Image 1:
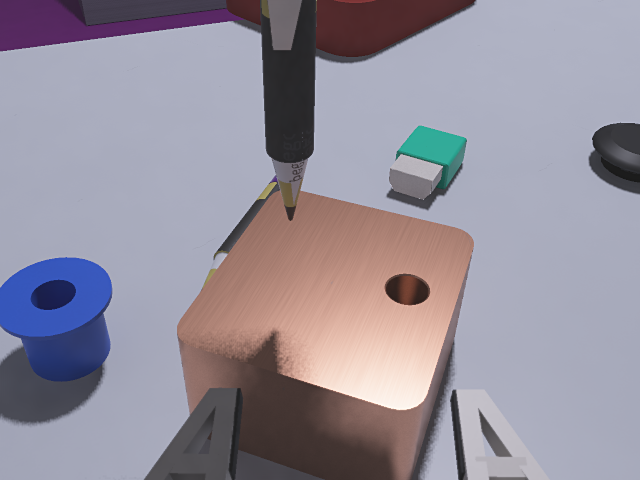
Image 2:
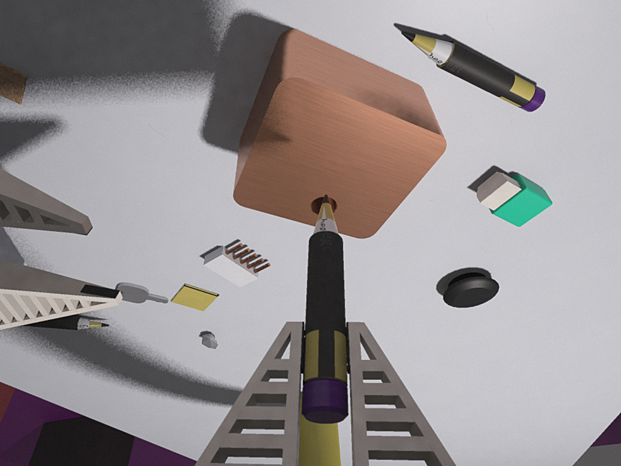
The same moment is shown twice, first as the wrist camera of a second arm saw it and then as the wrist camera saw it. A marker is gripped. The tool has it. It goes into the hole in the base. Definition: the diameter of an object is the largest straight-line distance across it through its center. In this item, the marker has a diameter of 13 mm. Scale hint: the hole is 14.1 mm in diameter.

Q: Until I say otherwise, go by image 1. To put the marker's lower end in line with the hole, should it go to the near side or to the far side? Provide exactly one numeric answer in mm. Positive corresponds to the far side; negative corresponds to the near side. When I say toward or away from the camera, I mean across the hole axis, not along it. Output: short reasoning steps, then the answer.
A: Image 1: leading end at (290,219), hole at (407,289)
Image 2: leading end at (326,195), hole at (323,206)
Let g be the gap along the axis, d the offset away from image 1's camera, and s the offset to the right in image 1
s ≈ -37.7 mm
In image 1 it looks 15.3 mm out along the axis: 0.73 g + 0.68 d + 0.07 s = 15.3
In image 2 it looks 1.4 mm across the axis (right is positive): 0.97 d - 0.23 s = 1.4
Solving: g = 31.6 mm, d = -7.5 mm
Answer: 7.5
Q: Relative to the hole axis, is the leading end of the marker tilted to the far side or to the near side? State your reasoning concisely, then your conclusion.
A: Leading end at (290,219)
50 mm back along its center line: (289,68)
If it were straight, that would be at (289,61)
The difference has a component of 6.5 px to the near side
At about 1.86 px/mm, that's 6.5 / 1.86 = 3.5 mm
Its back end leans asin(3.5 / 50) = 4° that way, so its leading end points to the far side
Answer: Far side
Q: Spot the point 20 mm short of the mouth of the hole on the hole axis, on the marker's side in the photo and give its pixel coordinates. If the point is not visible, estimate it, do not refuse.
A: (413,242)
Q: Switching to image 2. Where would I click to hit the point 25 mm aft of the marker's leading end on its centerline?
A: (325,240)
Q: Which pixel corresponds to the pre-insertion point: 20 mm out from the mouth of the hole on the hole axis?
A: (326,234)
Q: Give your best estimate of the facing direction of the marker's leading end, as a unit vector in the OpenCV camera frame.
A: [0.03, -0.75, 0.66]
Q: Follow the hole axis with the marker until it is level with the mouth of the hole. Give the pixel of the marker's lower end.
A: (321,149)
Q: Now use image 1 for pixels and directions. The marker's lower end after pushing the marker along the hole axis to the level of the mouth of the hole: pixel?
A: (291,296)
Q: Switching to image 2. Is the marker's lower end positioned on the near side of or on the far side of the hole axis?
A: Near side
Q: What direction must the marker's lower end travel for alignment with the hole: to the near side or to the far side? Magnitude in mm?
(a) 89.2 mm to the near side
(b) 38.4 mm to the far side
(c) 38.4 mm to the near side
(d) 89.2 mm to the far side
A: b
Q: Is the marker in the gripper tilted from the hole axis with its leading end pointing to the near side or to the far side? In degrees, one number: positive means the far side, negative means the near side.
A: 1
